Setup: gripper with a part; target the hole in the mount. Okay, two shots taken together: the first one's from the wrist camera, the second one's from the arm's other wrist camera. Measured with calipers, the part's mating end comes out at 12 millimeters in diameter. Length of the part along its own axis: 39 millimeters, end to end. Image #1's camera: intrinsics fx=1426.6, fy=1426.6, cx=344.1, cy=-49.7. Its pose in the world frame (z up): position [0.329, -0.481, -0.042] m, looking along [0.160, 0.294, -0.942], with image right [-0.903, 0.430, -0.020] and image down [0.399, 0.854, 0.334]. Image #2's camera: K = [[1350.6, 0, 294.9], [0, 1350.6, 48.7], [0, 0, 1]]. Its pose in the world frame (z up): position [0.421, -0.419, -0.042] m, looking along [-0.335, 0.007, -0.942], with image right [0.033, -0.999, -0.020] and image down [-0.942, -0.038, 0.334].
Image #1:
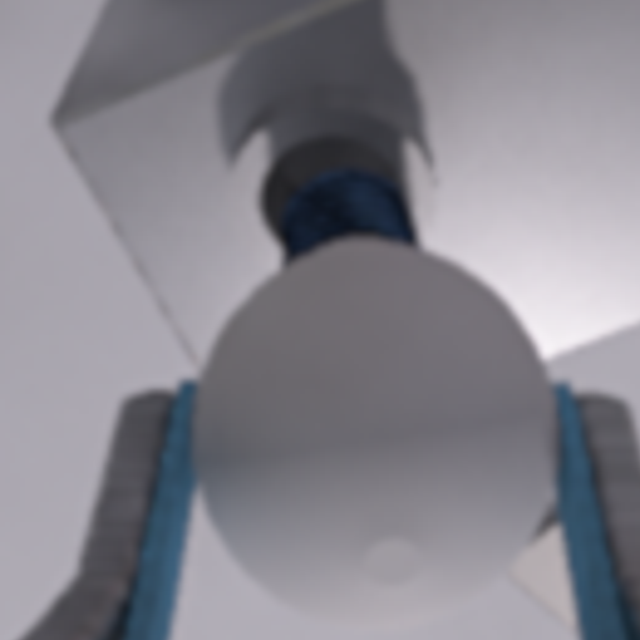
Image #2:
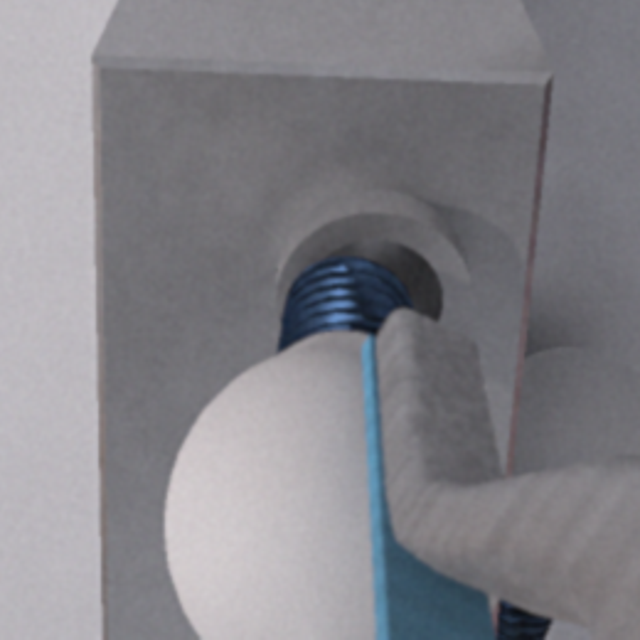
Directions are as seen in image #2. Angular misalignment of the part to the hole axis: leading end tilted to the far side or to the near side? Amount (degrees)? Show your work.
If it were straight, the part would be seen about 30° from end-on
It's seen about 35° from end-on
Its rear end leans 35 - 30 = 5° to the far side, so its leading end points to the near side
Final answer: 5 degrees to the near side

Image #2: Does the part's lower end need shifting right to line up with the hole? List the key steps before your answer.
Leading end at (347, 307), hole at (374, 301)
Gap along the axis ≈ 0.6 mm
Pushed straight in, it lands at (347, 304)
Its miss has a component of 26.7 px left
Scale that way ≈ 10.94 px/mm
Offset = 26.7 / 10.94 = 2.4 mm
Final answer: yes
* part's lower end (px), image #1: (347, 225)
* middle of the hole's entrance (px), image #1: (331, 201)
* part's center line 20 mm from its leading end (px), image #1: (366, 367)
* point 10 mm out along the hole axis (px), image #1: (328, 264)
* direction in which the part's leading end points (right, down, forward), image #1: [-0.07, -0.34, 0.94]
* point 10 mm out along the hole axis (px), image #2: (378, 361)
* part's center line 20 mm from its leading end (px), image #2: (340, 456)
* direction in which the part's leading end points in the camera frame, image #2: [0.06, -0.40, 0.91]
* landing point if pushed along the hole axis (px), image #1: (347, 222)
